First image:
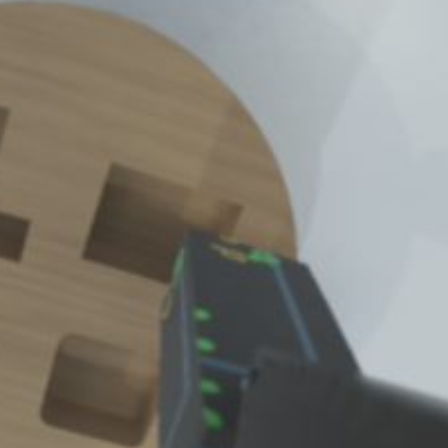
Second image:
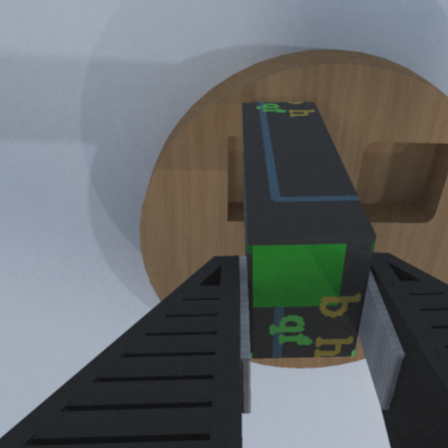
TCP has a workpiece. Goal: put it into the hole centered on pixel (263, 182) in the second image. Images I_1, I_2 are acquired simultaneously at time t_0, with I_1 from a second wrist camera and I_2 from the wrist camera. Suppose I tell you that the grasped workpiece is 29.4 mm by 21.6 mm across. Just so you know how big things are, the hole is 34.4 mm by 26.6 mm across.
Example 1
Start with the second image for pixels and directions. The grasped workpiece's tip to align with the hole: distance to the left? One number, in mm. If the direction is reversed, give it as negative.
+6.1

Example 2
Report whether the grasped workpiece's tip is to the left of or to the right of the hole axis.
Right

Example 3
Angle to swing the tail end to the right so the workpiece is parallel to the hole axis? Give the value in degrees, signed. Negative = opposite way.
0

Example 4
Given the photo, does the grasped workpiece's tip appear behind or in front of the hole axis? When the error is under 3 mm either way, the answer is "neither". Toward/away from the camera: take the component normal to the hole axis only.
In front

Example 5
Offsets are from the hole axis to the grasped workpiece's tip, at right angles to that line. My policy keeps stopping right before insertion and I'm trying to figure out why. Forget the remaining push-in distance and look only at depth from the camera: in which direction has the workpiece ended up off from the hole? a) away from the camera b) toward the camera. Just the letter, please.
b
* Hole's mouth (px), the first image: (160, 231)
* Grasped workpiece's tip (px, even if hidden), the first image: (233, 284)
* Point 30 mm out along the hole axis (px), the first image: (158, 277)
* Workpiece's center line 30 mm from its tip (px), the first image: (247, 345)
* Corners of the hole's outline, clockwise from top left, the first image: (111, 162), (244, 206), (206, 297), (80, 258)
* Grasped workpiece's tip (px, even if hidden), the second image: (276, 147)
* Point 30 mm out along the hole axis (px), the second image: (268, 225)
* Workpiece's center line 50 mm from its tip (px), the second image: (292, 233)
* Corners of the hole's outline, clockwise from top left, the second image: (228, 136), (304, 138), (295, 222), (227, 221)
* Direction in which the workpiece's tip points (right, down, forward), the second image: [-0.03, -0.58, 0.81]
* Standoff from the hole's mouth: 14.3 mm
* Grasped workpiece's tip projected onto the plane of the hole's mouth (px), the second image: (273, 131)
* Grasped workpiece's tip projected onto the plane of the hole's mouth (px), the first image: (228, 263)
